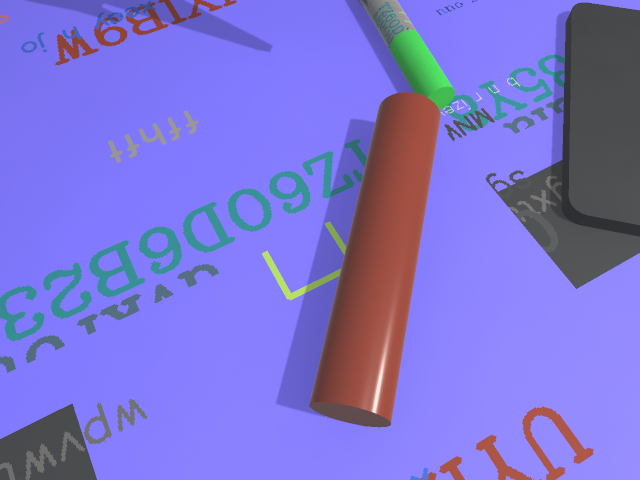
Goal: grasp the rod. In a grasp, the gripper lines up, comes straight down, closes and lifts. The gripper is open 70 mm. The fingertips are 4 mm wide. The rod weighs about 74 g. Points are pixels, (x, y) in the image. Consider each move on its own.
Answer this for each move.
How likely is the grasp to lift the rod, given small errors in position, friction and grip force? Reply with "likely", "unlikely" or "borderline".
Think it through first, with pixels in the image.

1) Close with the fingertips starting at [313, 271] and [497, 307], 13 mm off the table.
Way in: clear.
The fingers overlap it by 15 mm from their tips.
Width at the pads: 27 mm
Once gripped, the pads press on it head-on.
Weight: about 74 g
Center of mass: [383, 243], 17 mm horizontally from the middle of where it's gripped
The pads can hold that.
Answer: likely

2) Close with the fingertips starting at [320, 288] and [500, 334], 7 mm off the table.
Way in: clear.
The fingers overlap it by 21 mm from their tips.
Width at the pads: 28 mm
Once gripped, the pads press on it about 10° from head-on.
Weight: about 74 g
Center of mass: [383, 243], 22 mm horizontally from the middle of where it's gripped
The pads can hold that.
Answer: likely
